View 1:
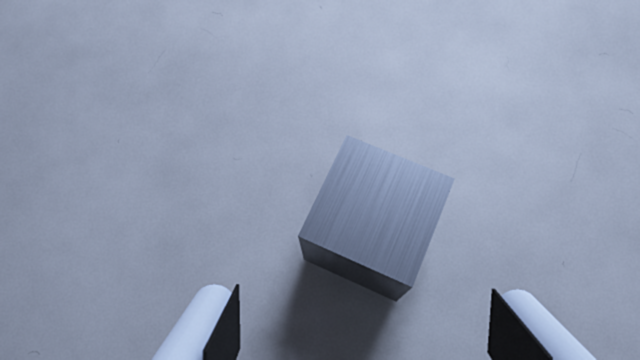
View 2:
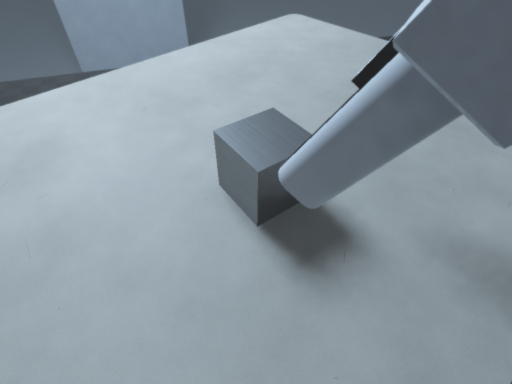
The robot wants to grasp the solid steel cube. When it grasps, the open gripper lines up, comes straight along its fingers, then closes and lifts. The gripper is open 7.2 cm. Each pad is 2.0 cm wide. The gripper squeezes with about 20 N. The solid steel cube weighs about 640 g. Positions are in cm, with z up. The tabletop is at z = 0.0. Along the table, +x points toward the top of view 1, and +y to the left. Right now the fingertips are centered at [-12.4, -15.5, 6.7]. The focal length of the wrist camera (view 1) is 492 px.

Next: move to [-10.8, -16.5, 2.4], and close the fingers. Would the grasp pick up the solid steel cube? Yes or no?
No

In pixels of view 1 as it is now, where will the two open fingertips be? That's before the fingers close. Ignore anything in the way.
[285, 281] and [474, 284]

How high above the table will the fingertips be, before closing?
2.4 cm

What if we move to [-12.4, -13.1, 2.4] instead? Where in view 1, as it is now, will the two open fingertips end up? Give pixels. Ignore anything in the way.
[194, 326] and [388, 329]

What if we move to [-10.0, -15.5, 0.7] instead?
[267, 268] and [438, 271]
